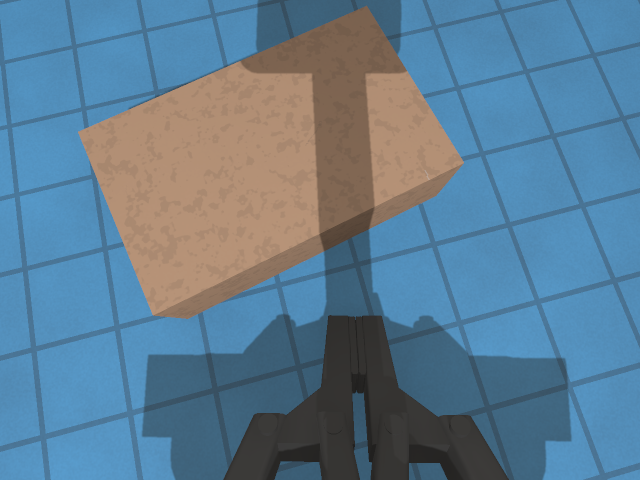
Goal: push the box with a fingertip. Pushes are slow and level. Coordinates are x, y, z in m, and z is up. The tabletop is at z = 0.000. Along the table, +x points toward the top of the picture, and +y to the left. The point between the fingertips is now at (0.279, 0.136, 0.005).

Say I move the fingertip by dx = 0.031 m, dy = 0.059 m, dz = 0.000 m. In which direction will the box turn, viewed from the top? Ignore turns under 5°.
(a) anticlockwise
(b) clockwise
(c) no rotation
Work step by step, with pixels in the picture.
The push goes from (354, 326) to (166, 227).
In the picture, it goes mostly left.
The center of mass is at (274, 166). Projected to the push's height, it's at (277, 177).
The push's line passes below the center of mass.
Pushing left, below the center of mass, turns it clockwise.
Answer: b
